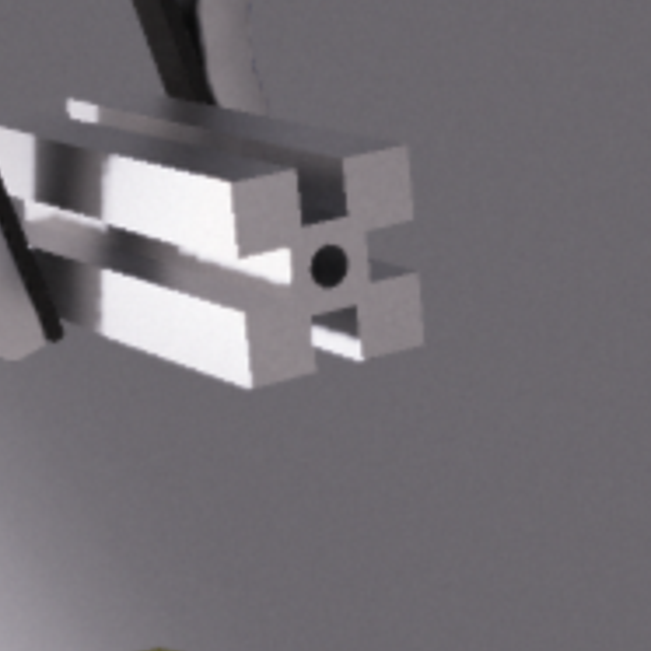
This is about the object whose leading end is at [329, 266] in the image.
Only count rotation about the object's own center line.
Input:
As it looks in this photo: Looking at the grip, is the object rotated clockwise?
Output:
yes
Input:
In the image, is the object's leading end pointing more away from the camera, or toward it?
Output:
toward
